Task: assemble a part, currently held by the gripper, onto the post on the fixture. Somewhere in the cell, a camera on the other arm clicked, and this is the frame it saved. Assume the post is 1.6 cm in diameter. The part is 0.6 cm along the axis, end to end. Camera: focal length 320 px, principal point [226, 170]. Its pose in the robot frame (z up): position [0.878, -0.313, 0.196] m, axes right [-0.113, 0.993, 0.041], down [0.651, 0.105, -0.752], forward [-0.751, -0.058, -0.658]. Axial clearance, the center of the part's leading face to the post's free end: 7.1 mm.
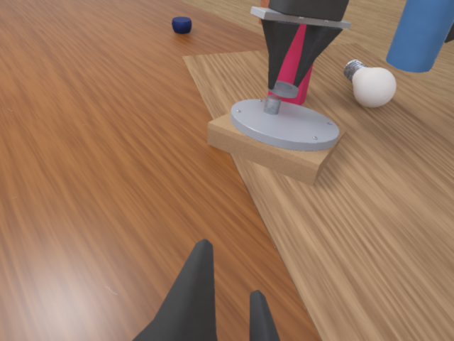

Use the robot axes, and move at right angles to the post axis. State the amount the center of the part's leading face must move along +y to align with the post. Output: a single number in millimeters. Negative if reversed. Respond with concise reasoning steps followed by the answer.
Move right ≈ -6.7 mm, along [0.12, 0.99, -0.07]
Move farther from the camera ≈ 0.1 mm, along [-0.97, 0.10, -0.20]
y: -6.7 × 0.99 + 0.1 × 0.1 = -6.6 mm
So: -6.6
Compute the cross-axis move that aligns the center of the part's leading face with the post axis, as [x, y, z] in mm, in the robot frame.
[-0.9, -6.6, 0.4]
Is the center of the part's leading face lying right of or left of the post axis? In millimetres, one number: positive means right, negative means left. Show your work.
Leading end at [282, 92], post at [274, 97]
Gap along the axis ≈ 7.1 mm
Pushed straight on, it lands at [280, 98]
Its miss has a component of 6.5 px right
Scale that way ≈ 0.97 px/mm
Offset = 6.5 / 0.97 = 6.7 mm
So: 6.7
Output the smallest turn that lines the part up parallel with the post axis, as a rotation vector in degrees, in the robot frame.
[3, -3, 1]
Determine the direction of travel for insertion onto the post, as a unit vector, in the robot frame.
[0.19, -0.09, -0.98]
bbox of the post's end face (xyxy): [266, 94, 281, 100]
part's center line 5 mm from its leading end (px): [283, 87]
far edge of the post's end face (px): [274, 95]
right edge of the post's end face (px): [281, 98]
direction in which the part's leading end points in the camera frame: [-0.20, 0.81, 0.55]
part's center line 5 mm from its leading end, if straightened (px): [283, 87]
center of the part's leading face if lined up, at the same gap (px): [275, 90]
